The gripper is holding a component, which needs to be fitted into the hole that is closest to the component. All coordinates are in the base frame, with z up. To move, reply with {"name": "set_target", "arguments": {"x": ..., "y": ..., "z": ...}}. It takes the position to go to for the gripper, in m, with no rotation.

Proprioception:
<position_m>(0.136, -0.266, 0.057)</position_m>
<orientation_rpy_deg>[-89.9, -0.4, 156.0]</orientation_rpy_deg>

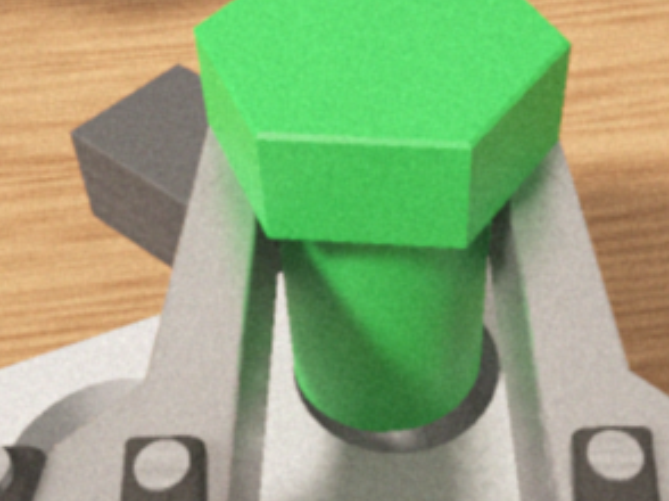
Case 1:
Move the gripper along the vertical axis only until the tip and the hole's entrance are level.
{"name": "set_target", "arguments": {"x": 0.136, "y": -0.266, "z": 0.056}}

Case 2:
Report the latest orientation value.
[-89.9, -0.4, 156.0]

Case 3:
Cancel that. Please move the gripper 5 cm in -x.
{"name": "set_target", "arguments": {"x": 0.086, "y": -0.266, "z": 0.057}}
